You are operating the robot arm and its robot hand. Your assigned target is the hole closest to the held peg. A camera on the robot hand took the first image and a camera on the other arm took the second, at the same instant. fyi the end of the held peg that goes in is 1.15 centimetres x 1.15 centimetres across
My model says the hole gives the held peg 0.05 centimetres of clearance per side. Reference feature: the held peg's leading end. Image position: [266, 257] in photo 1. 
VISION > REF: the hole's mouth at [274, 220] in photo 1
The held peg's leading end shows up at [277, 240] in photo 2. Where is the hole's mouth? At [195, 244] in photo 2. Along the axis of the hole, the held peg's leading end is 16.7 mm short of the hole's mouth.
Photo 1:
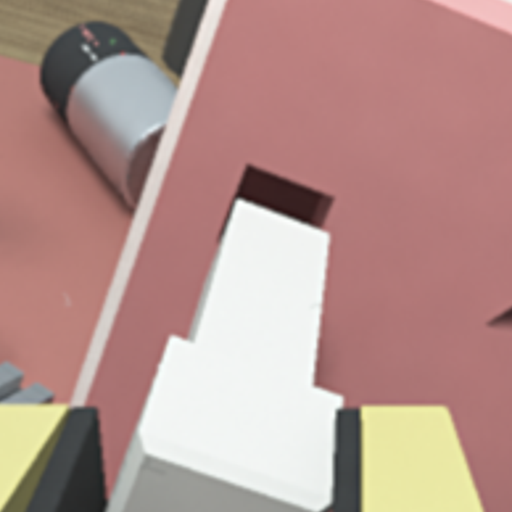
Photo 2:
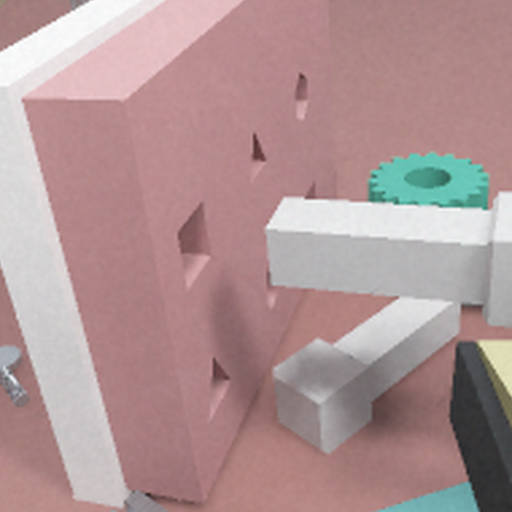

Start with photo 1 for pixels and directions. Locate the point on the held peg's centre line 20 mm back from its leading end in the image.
[248, 340]

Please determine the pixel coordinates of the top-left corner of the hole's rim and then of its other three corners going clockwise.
[246, 163], [335, 197], [301, 275], [215, 243]

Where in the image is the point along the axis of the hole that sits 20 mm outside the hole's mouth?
[259, 289]

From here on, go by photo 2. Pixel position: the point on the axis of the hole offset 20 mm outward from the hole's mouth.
[297, 253]

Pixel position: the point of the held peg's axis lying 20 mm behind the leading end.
[388, 249]

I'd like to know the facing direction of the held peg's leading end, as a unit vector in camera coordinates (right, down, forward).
[-0.95, -0.08, 0.29]

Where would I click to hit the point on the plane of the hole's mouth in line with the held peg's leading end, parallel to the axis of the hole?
[192, 233]

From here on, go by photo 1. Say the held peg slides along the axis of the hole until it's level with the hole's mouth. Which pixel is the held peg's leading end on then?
[278, 202]

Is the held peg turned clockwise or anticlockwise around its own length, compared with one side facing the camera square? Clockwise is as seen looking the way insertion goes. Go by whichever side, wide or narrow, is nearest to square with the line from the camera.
Clockwise

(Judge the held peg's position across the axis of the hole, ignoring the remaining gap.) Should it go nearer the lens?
No

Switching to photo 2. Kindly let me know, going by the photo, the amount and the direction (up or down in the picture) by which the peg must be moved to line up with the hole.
Down, 2.0 mm

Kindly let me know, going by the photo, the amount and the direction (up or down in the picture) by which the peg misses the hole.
Up, 2.0 mm
